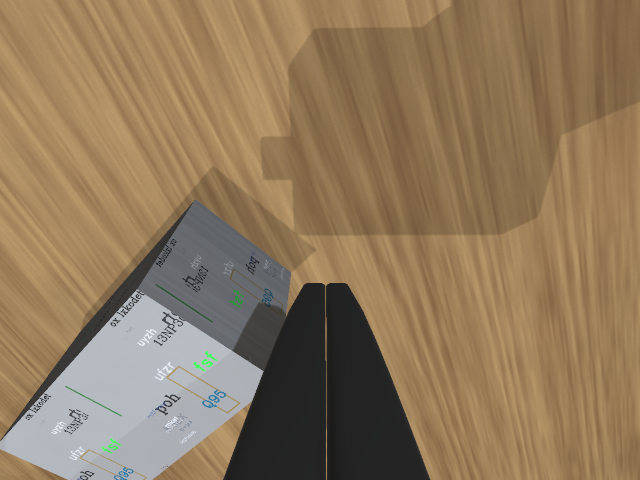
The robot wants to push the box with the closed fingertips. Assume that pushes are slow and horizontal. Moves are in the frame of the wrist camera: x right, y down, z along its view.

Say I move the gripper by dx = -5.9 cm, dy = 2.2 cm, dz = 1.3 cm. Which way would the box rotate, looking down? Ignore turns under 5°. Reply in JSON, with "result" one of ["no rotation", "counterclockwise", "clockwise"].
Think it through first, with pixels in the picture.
The push goes from (325, 296) to (160, 353).
In the picture, it goes mostly left.
The center of mass is at (158, 350). Projected to the push's height, it's at (141, 386).
The push's line passes above the center of mass.
Pushing left, above the center of mass, turns it counterclockwise.
Answer: {"result": "counterclockwise"}

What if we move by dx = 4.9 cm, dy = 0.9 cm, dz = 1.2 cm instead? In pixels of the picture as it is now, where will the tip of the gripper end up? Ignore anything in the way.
(464, 318)
